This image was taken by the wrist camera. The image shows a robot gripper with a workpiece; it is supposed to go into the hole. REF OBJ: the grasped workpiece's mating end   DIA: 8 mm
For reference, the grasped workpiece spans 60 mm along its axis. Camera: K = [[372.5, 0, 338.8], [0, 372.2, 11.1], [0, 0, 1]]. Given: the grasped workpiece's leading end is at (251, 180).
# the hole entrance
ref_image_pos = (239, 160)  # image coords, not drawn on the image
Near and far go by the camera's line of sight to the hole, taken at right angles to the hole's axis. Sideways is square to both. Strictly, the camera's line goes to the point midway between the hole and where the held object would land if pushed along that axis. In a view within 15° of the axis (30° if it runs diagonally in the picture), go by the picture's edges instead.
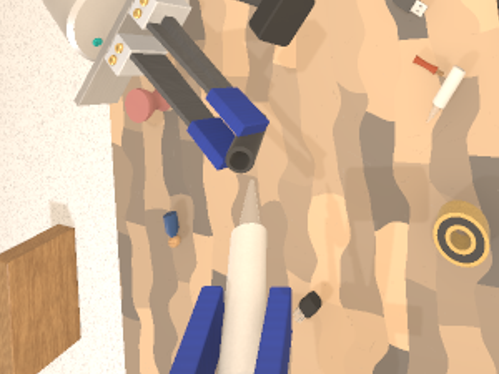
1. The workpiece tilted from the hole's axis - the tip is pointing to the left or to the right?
left
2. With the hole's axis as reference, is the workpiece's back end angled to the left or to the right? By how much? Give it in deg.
14 degrees right
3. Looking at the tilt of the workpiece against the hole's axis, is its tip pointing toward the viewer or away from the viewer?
toward
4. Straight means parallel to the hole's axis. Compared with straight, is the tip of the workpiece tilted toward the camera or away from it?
The tip is tilted 16° toward the camera.
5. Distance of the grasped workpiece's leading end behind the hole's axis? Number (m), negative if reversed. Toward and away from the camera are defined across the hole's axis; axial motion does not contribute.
0.000
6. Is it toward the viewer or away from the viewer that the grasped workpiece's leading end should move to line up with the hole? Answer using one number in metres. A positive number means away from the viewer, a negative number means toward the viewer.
0.000
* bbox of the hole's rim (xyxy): [229, 151, 250, 170]
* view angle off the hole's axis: 35 degrees
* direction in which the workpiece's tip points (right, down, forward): [-0.15, -0.50, 0.85]
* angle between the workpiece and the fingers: 19 degrees
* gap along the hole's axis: 0.009 m
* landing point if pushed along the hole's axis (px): (256, 167)
